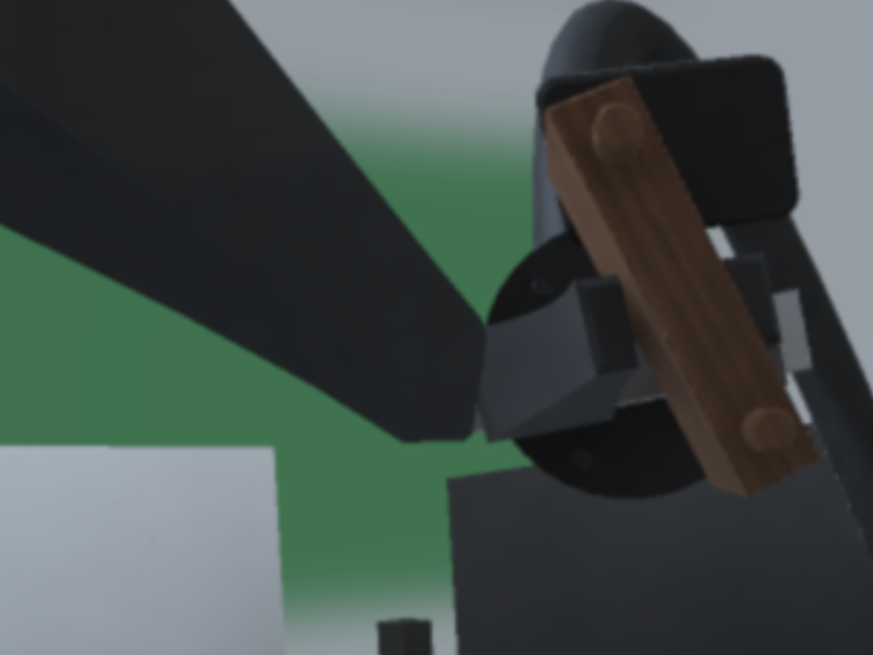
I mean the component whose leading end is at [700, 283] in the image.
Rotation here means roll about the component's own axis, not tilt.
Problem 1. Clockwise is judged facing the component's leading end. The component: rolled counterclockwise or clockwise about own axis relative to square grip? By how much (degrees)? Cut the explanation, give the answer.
Counterclockwise, 16°

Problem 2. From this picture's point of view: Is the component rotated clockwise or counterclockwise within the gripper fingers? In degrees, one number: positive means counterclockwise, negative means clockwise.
16
